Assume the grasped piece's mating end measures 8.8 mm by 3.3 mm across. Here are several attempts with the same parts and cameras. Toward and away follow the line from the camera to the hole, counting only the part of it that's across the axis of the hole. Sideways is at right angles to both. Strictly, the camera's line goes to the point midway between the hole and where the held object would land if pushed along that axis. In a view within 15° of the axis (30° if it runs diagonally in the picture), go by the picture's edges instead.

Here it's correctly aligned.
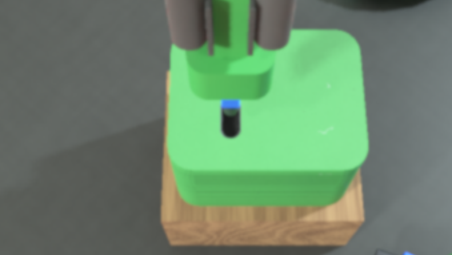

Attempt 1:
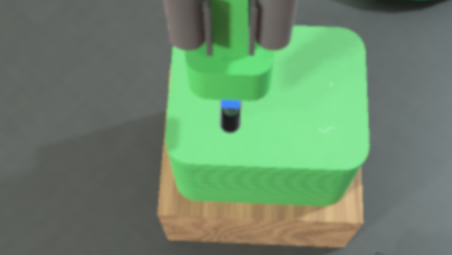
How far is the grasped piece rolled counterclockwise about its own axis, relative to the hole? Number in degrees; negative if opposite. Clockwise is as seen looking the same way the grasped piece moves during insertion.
0
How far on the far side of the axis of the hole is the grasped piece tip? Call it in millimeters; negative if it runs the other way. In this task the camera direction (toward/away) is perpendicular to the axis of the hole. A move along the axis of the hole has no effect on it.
0
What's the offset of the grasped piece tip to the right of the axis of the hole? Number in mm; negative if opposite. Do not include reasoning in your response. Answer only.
0
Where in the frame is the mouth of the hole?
[230, 112]

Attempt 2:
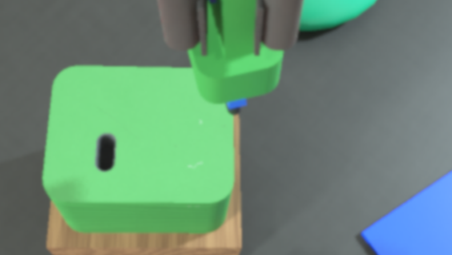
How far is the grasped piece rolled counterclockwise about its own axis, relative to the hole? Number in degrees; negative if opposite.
13
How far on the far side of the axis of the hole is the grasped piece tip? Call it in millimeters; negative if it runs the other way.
1
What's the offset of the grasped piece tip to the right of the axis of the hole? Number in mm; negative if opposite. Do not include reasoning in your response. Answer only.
31
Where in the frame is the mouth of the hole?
[105, 152]

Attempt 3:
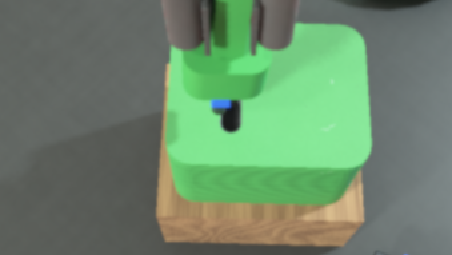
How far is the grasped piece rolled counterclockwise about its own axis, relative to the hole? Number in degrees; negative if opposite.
4
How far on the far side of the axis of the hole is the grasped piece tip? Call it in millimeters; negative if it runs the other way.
0
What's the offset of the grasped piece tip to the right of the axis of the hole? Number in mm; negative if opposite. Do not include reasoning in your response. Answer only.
-3
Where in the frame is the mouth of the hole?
[231, 112]

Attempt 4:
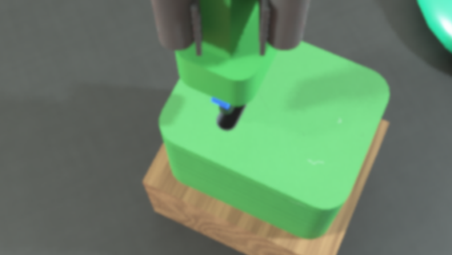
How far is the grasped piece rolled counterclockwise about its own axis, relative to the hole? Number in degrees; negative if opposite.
0
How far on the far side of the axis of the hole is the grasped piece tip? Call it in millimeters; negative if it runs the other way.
0
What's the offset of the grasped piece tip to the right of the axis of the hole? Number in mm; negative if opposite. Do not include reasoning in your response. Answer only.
0
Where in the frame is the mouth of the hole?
[231, 111]

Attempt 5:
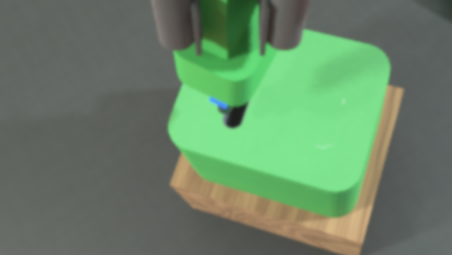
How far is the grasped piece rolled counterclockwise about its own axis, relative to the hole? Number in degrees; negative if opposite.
-9
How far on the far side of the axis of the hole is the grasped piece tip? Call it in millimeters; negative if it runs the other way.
-2
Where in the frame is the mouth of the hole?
[236, 108]
